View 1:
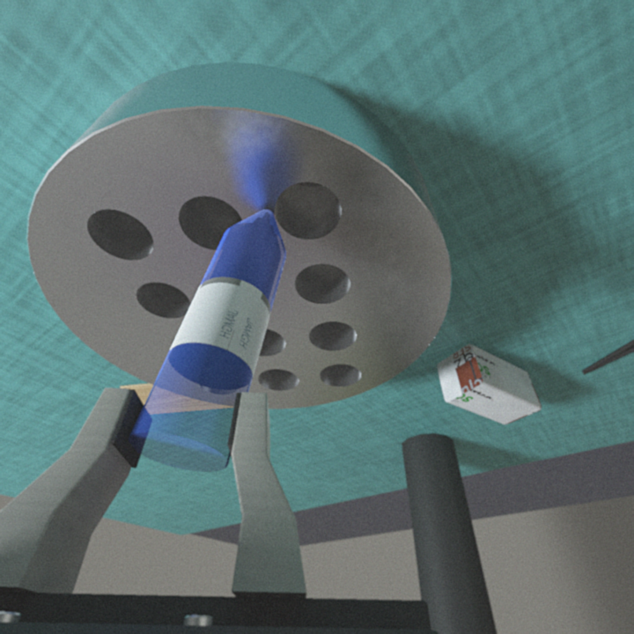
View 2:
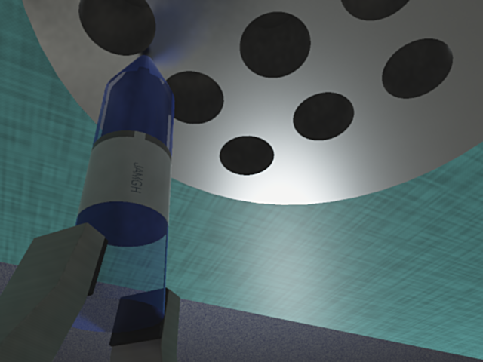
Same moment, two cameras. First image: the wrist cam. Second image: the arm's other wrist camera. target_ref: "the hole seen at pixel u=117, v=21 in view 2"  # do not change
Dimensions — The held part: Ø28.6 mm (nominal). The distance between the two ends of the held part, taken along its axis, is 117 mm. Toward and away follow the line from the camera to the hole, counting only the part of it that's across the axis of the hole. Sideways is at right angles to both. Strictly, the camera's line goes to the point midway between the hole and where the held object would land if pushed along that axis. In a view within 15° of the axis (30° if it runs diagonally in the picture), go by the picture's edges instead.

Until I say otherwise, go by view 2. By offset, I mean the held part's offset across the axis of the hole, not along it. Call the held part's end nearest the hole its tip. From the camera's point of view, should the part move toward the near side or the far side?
Toward the near side.
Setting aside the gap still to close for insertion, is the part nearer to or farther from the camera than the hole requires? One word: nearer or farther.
farther
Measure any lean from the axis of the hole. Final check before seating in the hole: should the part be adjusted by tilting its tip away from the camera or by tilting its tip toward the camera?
It should be adjusted by tilting its tip 3° away from the camera.
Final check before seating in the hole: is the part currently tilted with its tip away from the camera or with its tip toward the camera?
It is tilted with its tip 3° toward the camera.
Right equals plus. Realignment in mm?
-16.5 mm
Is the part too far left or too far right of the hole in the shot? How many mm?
Right, 16.5 mm
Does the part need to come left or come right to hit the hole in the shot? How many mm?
Left, 16.5 mm
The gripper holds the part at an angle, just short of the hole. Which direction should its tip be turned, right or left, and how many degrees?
Right, 6 degrees
